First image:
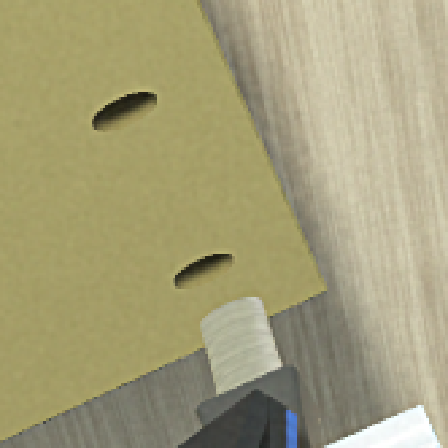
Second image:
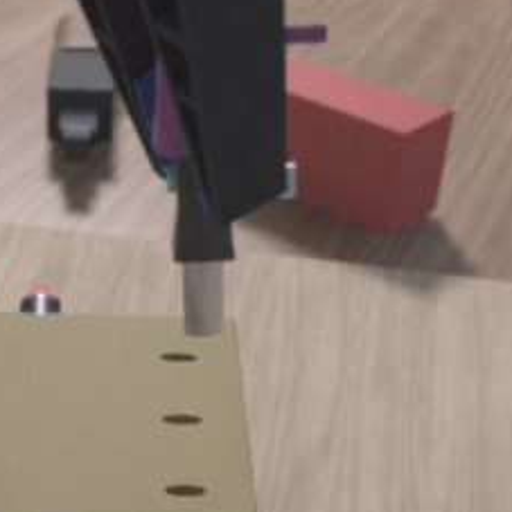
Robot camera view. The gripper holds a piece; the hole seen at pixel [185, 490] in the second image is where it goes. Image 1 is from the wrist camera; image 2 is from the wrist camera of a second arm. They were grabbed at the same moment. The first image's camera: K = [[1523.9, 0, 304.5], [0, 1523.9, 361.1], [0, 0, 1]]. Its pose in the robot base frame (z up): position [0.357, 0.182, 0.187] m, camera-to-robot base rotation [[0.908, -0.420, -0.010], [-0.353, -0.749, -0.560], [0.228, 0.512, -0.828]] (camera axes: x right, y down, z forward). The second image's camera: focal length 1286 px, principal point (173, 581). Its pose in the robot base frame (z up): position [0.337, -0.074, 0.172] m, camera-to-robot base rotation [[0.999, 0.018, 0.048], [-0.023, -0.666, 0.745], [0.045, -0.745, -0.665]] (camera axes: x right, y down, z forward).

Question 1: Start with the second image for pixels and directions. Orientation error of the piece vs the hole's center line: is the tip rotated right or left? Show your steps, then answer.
Tip at (203, 332)
20 mm back along its center line: (203, 222)
If it were straight, that would be at (211, 217)
The difference has a component of 7.6 px left
At about 6.63 px/mm, that's 7.6 / 6.63 = 1.1 mm
Its tail end leans asin(1.1 / 20) = 3° that way, so its tip points right
So: Right
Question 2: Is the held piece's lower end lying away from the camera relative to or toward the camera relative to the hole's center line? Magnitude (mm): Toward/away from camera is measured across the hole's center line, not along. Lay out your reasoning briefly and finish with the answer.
The second image: tip at (203, 332), hole at (185, 490)
The first image: tip at (230, 312), hole at (203, 271)
Let g be the gap along the axis, d the offset away from the second image's camera, and s the offset to the right in the second image
s ≈ 1.2 mm
In the second image it looks 25.7 mm out along the axis: 0.79 g + 0.61 d = 25.7
In the first image it looks 4.5 mm out along the axis: 0.49 g - 0.87 d - 0.02 s = 4.5
Solving: g = 25.5 mm, d = 9.1 mm
So: 9.1 mm away
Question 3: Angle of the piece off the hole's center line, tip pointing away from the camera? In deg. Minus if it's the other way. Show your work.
If it were straight, the piece would be seen about 59° from end-on
It's seen about 55° from end-on
Its tail end leans 59 - 55 = 4° toward the camera, so its tip points away from the camera
So: +4
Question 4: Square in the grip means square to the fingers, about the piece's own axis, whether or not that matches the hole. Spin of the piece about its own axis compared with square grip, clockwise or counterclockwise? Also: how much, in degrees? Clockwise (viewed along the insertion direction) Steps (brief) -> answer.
Across its tip, its midline runs from (184, 333) to (222, 331)
Square in the fingers, that would run from (186, 338) to (219, 327)
So it's rolled about 25° clockwise
So: 25° clockwise
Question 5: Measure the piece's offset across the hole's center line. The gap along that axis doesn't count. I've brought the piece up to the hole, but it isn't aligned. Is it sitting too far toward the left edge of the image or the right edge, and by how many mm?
The right edge, 1.2 mm
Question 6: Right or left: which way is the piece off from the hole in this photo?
It's off to the right.
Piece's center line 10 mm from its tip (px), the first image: (248, 375)
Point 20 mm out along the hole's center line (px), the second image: (191, 391)
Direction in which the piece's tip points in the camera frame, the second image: [0.02, 0.69, 0.72]
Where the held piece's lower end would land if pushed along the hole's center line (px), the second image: (194, 459)
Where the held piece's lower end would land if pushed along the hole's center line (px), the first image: (186, 198)
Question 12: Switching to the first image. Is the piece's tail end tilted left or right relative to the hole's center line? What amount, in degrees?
3° left
